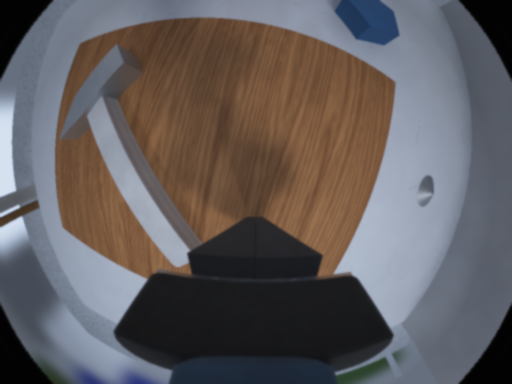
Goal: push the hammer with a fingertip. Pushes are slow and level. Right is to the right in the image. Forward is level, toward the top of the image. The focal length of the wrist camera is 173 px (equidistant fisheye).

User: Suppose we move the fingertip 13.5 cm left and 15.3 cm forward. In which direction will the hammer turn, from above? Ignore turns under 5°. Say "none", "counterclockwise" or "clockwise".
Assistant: counterclockwise

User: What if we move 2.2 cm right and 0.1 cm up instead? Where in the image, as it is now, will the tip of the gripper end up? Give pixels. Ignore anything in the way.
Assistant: (281, 225)
